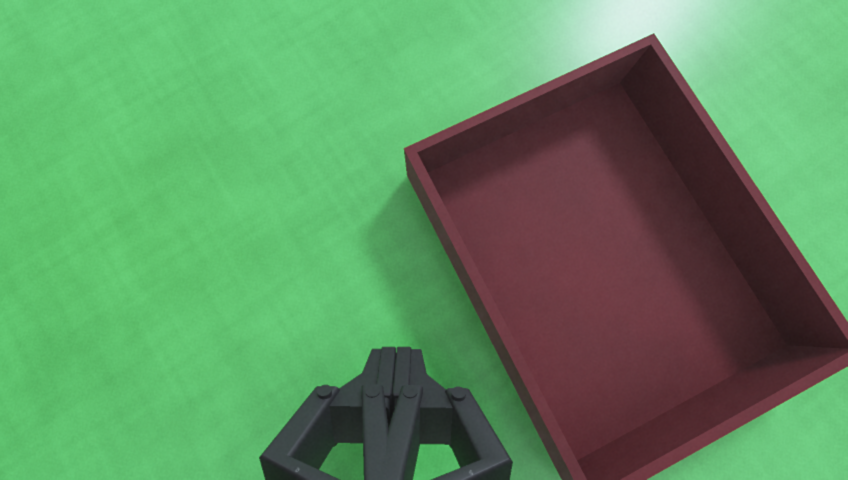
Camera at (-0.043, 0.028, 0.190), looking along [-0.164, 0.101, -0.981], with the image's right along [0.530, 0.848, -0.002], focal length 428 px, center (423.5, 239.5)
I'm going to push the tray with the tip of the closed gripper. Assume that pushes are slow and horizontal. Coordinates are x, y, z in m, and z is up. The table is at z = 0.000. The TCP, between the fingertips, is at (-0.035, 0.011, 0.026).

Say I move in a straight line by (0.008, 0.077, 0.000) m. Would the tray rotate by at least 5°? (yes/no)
no

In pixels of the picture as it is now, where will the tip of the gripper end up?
(579, 274)

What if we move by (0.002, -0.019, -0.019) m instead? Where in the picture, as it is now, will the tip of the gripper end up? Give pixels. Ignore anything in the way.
(363, 392)

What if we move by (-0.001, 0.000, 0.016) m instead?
(392, 368)

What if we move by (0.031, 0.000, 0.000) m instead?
(441, 442)
